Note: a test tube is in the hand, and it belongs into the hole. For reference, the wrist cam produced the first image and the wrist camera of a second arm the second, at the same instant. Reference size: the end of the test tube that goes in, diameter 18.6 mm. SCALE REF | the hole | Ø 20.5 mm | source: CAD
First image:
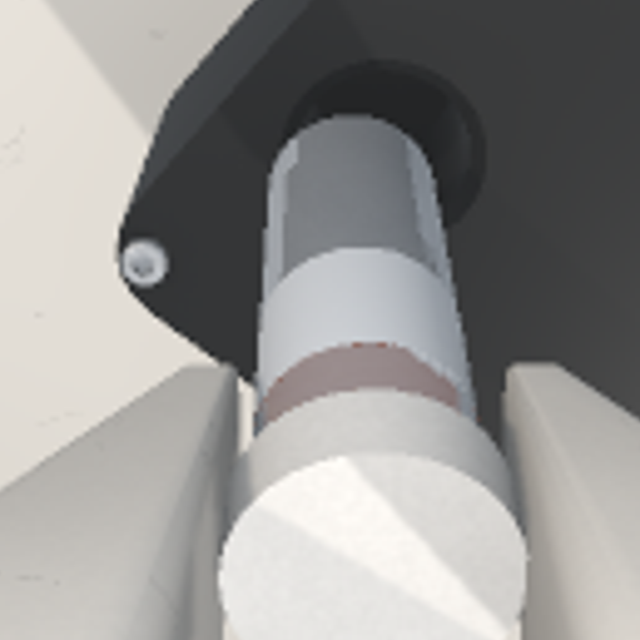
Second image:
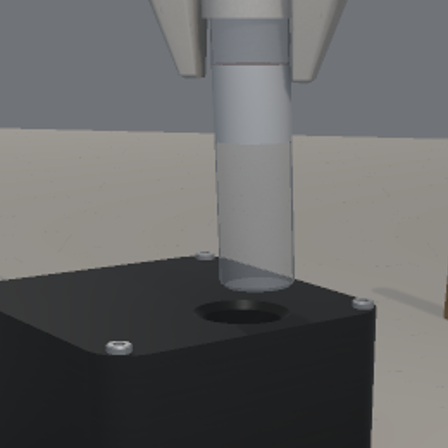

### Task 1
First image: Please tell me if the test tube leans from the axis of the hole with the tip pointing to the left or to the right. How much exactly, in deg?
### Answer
2° left

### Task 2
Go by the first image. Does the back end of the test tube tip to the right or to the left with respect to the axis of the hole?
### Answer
right

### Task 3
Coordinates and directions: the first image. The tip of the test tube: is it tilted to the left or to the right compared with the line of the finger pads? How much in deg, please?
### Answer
2° left

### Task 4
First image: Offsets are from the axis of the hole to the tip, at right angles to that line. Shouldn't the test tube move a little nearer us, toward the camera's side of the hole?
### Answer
Yes

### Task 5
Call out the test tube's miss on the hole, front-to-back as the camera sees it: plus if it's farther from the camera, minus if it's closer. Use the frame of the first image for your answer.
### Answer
+1.1 mm
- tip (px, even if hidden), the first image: (351, 189)
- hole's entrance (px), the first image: (383, 157)
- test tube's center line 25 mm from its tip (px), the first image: (357, 287)
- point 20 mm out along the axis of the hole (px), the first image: (384, 227)
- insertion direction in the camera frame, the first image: [0.00, -0.53, 0.85]
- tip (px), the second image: (257, 284)
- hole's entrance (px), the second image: (242, 311)
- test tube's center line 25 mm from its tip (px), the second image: (254, 184)
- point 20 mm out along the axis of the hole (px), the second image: (242, 233)
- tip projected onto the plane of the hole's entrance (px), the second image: (257, 311)
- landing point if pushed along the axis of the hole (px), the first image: (352, 166)
